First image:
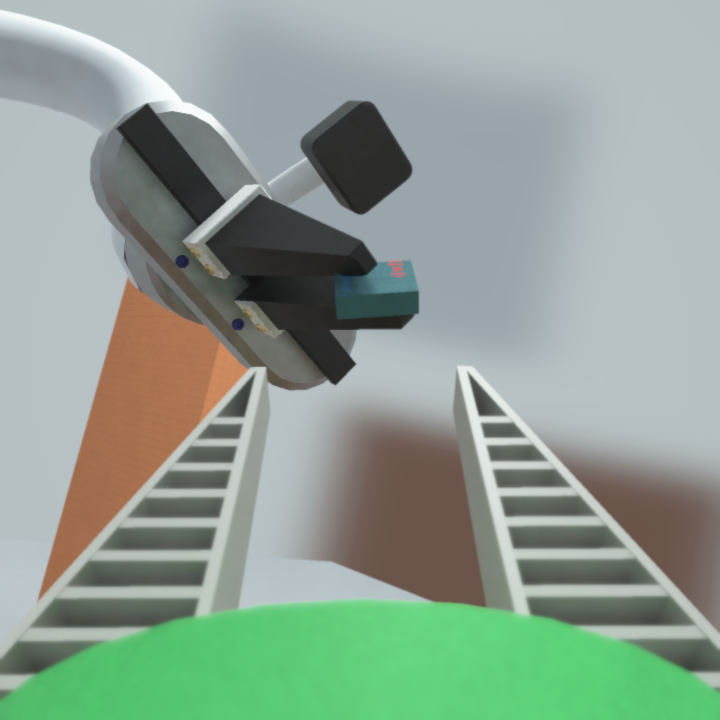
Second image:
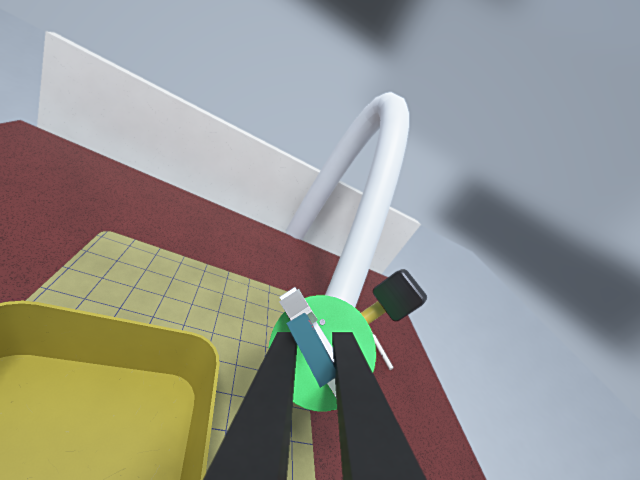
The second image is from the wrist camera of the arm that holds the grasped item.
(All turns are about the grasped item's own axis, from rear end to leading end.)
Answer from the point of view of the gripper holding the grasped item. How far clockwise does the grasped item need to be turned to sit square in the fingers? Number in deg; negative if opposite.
+30.1

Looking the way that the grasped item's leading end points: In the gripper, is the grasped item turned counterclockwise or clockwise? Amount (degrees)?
30.1° counterclockwise
